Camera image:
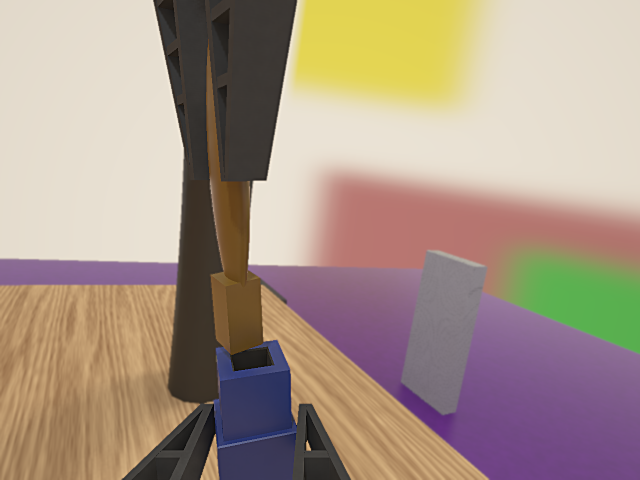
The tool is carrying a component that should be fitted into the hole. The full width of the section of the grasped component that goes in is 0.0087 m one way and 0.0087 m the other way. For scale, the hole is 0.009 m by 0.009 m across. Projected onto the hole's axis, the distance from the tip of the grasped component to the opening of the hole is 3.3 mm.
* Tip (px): (239, 342)
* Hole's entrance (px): (251, 358)
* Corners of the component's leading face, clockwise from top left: (217, 340), (247, 330), (262, 344), (231, 355)
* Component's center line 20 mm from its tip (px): (234, 266)
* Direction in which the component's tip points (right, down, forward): [0.00, 0.96, 0.29]
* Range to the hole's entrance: 10.8 cm
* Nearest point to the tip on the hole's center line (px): (250, 345)
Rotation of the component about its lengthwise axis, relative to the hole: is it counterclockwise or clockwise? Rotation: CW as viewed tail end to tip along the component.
Counterclockwise
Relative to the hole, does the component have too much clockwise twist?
No.
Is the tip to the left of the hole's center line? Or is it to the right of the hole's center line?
Left
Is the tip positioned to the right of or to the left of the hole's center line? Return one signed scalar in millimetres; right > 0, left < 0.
-2.6
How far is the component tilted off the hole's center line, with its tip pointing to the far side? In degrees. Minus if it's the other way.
4
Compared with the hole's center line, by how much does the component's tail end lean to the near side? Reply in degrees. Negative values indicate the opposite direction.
4
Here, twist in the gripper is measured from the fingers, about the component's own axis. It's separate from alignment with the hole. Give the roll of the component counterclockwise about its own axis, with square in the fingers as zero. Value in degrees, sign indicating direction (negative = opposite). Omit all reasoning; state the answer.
0
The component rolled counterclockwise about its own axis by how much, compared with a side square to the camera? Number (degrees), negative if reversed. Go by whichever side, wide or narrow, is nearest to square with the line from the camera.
23
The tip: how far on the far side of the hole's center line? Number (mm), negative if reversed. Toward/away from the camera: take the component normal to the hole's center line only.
2.5
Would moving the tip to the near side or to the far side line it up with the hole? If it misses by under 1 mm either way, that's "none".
Near side
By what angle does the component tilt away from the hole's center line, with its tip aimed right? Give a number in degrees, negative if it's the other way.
1
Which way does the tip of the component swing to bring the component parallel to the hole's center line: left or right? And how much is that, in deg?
1° left
